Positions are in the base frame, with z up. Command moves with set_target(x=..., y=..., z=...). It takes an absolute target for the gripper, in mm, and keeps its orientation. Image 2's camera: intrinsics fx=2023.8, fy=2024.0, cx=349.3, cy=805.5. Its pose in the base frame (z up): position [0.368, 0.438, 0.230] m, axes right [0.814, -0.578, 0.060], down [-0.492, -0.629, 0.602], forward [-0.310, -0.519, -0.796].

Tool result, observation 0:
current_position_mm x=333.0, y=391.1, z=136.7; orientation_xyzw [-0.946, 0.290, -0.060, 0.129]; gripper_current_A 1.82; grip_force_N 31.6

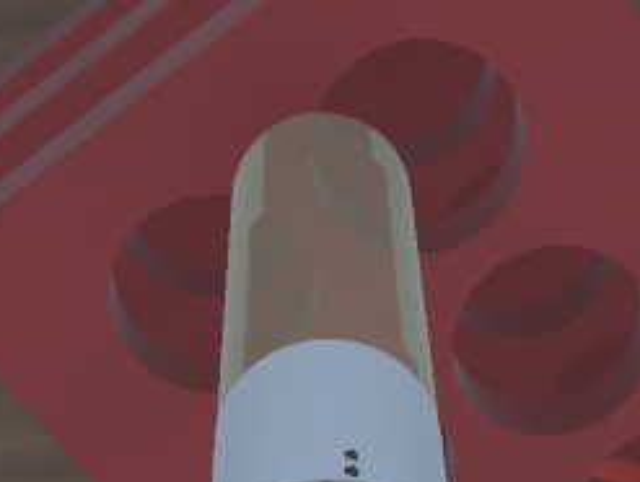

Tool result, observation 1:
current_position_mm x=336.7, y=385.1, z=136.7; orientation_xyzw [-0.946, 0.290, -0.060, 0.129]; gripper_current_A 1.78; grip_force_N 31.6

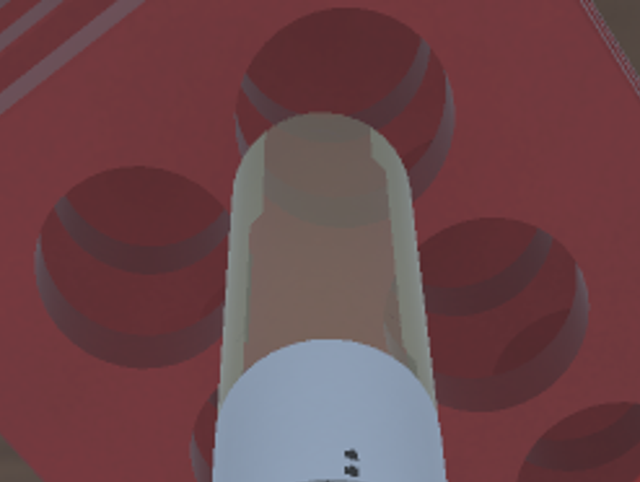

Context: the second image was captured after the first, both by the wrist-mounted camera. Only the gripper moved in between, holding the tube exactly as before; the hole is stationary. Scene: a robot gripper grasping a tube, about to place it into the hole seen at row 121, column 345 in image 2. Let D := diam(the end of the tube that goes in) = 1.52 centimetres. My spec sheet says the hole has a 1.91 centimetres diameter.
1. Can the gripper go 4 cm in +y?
set_target(x=336.7, y=425.1, z=136.7)
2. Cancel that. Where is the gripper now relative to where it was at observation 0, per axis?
x=3.7, y=-6.0, z=0.0
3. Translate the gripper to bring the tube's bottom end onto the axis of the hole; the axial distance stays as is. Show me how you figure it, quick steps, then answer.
Now at x=336.7, y=385.1, z=136.7
Move by x=4.4, y=2.1, z=0.0
x: 336.7 + 4.4 = 341.1
y: 385.1 + 2.1 = 387.2
z: 136.7 + 0.0 = 136.7
Answer: set_target(x=341.1, y=387.2, z=136.7)
